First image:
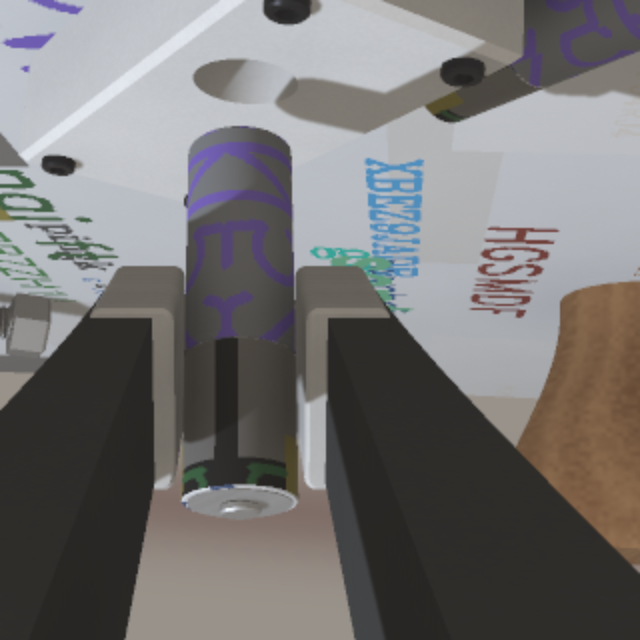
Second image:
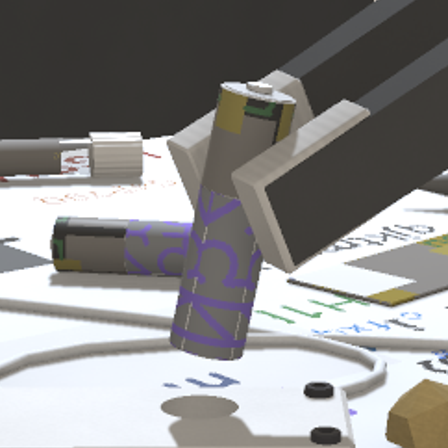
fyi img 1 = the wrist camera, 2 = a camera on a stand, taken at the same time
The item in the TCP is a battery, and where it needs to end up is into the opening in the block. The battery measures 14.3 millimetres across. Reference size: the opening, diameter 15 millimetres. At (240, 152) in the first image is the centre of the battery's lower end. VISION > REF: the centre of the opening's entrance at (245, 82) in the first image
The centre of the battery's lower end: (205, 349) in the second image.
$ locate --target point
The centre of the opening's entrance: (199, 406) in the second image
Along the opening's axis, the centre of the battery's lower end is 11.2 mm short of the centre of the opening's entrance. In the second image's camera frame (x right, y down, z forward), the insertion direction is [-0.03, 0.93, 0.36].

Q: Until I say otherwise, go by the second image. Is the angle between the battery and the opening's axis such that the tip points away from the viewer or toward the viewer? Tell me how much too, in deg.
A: 2° toward
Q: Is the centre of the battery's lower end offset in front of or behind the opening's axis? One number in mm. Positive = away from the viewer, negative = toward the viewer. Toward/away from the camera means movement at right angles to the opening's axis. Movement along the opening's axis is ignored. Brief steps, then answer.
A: The second image: tip at (205, 349), opening at (199, 406)
The first image: tip at (240, 152), opening at (245, 82)
Let g be the gap along the axis, d the offset away from the second image's camera, and s the offset to the right in the second image
s ≈ 1.2 mm
In the second image it looks 10.8 mm out along the axis: 0.95 g + 0.3 d = 10.8
In the first image it looks 0.0 mm across the axis (right is positive): -0.87 d + 0.49 s = 0.0
Solving: g = 11.2 mm, d = 0.7 mm
Answer: 0.7
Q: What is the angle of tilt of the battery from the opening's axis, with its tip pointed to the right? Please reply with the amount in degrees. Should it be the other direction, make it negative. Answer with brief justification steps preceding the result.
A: Tip at (205, 349)
50 mm back along its center line: (259, 91)
If it were straight, that would be at (204, 86)
The difference has a component of 54.8 px to the right
At about 5.45 px/mm, that's 54.8 / 5.45 = 10.1 mm
Its tail end leans asin(10.1 / 50) = 12° that way, so its tip points to the left
Answer: -12
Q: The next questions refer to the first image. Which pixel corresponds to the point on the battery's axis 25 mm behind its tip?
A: (240, 316)
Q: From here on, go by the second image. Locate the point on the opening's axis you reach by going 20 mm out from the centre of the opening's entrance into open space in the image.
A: (199, 305)
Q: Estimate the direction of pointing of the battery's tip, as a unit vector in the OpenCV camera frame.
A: [-0.23, 0.93, 0.29]
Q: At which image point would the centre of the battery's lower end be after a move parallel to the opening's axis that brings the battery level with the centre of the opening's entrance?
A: (205, 405)
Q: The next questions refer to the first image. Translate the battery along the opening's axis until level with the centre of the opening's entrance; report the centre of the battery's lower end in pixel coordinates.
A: (245, 78)
